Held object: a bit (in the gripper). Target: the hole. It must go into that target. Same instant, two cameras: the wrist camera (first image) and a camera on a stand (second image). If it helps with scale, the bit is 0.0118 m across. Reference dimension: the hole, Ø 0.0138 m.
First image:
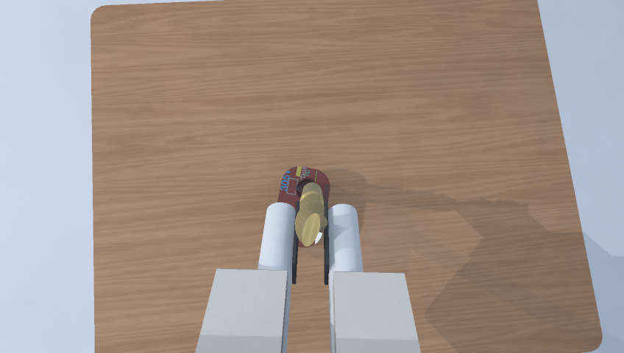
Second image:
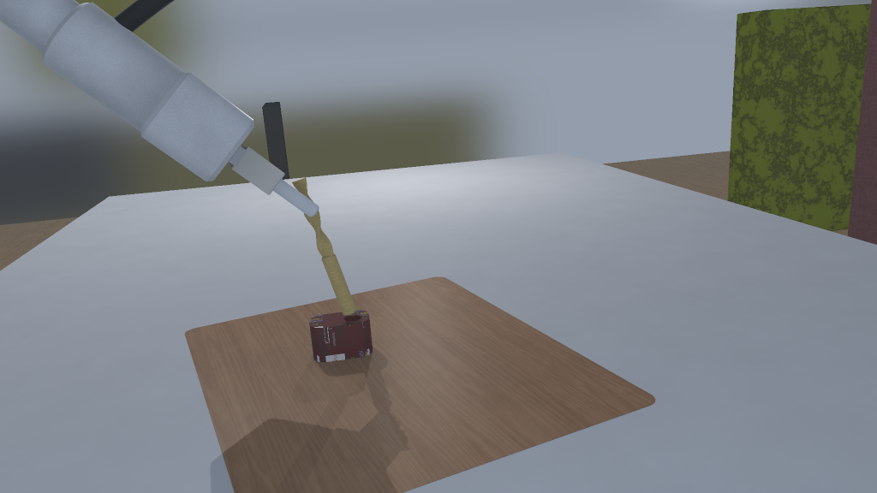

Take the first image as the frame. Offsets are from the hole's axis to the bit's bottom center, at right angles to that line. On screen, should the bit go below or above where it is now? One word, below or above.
above
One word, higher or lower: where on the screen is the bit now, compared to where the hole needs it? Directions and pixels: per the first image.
lower
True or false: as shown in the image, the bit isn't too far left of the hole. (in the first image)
True
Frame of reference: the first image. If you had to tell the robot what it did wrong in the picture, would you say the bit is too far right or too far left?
I'd say it's too far right.
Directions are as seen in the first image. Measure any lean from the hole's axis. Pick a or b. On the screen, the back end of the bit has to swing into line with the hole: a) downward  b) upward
b
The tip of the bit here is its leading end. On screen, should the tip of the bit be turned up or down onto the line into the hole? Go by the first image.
down
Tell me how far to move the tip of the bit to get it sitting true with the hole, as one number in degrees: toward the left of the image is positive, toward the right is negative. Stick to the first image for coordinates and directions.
4.4°
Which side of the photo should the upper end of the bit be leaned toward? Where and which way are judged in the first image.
The right.
